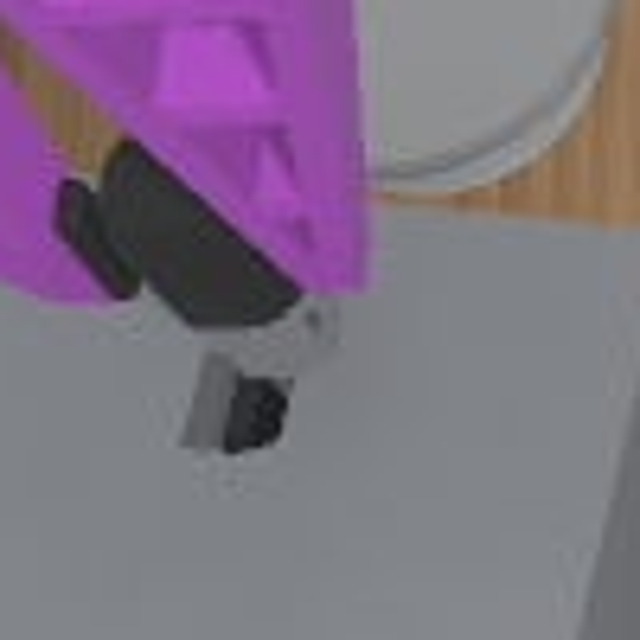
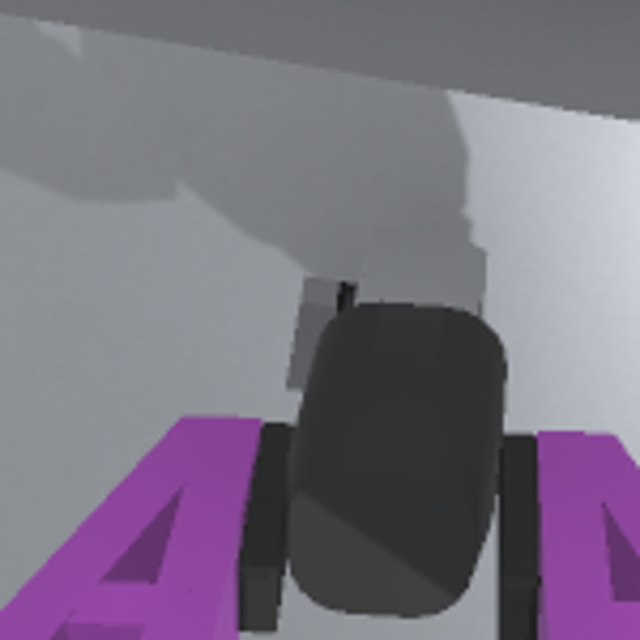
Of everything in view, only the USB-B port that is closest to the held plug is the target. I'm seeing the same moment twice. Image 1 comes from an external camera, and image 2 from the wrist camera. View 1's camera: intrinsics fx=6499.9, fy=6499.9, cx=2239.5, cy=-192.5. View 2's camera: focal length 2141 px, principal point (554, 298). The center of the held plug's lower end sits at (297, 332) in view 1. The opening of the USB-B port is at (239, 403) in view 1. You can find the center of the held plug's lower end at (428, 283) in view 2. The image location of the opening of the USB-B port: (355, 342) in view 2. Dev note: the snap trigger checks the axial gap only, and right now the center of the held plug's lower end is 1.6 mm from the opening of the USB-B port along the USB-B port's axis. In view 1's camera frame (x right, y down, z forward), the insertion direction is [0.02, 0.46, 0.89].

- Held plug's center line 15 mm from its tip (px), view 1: (229, 257)
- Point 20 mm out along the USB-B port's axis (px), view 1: (165, 307)
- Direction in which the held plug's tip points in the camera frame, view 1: [0.10, 0.47, 0.88]
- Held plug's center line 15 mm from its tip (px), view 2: (406, 403)
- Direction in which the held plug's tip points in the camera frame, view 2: [0.03, -0.47, 0.88]
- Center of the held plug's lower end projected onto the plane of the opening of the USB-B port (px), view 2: (428, 271)
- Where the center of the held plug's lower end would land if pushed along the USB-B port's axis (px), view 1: (303, 340)

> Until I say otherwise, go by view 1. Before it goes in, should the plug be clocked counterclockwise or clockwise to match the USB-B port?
clockwise

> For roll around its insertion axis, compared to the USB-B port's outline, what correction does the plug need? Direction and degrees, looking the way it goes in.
Clockwise 8°

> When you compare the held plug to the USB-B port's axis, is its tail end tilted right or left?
Left

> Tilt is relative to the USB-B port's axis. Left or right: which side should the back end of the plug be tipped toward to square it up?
Right

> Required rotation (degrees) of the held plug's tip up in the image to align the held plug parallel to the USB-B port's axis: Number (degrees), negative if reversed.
1

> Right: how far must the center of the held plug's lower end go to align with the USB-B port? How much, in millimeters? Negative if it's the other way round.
-4.5

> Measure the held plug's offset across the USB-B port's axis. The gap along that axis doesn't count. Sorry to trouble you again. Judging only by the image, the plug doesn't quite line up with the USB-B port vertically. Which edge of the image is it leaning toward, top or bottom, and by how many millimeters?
Top, 5.6 mm

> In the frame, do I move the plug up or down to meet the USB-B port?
down
